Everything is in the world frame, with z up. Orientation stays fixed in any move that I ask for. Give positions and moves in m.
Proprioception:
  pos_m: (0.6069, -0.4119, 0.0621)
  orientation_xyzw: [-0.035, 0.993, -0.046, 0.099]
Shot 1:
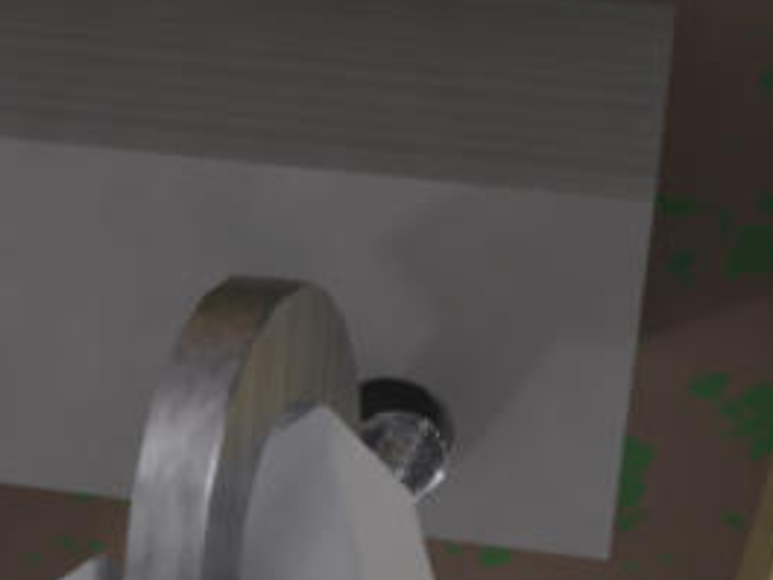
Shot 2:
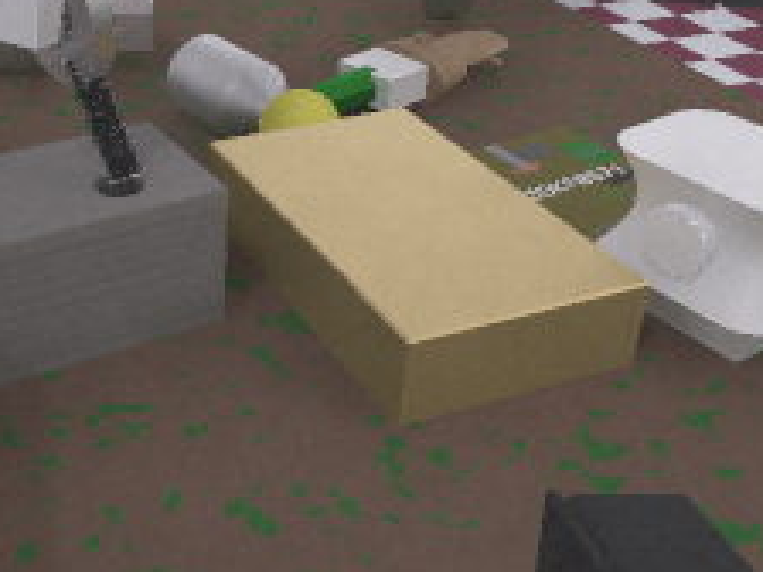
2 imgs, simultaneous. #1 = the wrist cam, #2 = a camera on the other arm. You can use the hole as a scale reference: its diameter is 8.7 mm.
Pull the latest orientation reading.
[-0.035, 0.993, -0.046, 0.099]
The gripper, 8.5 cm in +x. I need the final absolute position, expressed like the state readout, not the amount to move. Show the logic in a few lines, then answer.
Now at (0.6069, -0.4119, 0.0621)
Move by (0.0850, 0.0000, 0.0000)
x: 0.6069 + 0.0850 = 0.6919
y: -0.4119 + 0.0000 = -0.4119
z: 0.0621 + 0.0000 = 0.0621
Final answer: (0.6919, -0.4119, 0.0621)
